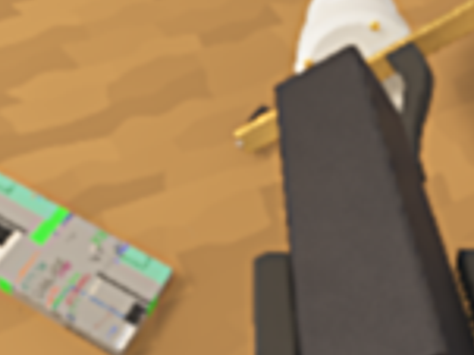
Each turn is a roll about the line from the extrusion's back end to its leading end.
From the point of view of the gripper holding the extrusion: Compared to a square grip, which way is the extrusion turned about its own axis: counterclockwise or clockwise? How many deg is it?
32° counterclockwise
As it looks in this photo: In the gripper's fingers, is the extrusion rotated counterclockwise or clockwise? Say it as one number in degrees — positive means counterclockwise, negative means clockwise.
32
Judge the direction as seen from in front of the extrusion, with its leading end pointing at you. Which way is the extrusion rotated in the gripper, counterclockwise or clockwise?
clockwise
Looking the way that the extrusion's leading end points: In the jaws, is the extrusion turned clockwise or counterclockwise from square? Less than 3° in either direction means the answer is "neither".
counterclockwise
